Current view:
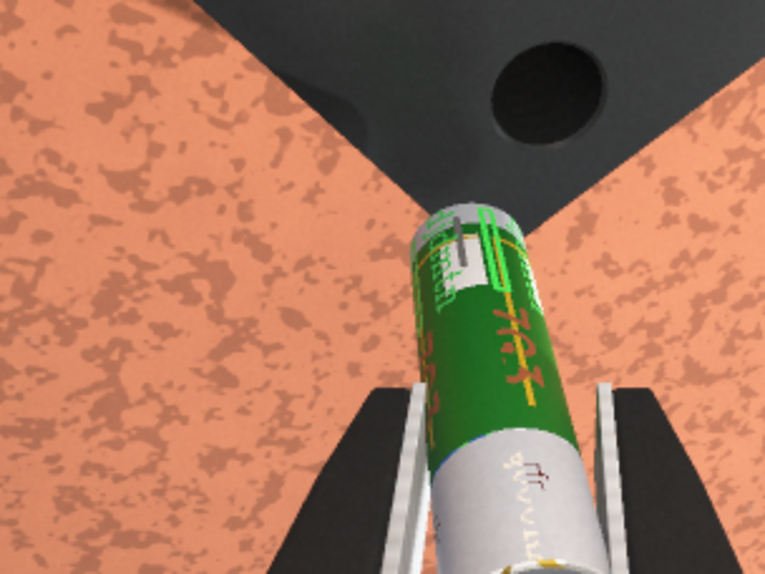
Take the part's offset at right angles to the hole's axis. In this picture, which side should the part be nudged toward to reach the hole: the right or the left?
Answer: It should be nudged toward the right.

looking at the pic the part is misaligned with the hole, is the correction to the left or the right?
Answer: to the right

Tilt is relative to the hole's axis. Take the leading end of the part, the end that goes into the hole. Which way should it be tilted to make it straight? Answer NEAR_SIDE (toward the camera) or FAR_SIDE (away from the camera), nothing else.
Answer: NEAR_SIDE

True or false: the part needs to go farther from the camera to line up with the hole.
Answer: False

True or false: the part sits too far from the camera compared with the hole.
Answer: True

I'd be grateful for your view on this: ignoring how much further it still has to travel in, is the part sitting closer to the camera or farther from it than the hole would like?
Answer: farther

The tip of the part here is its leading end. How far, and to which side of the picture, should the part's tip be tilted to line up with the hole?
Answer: 5° to the left

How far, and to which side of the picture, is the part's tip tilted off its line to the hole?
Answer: 5° to the right

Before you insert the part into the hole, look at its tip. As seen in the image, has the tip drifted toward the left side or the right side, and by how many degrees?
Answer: The right side, 5 degrees
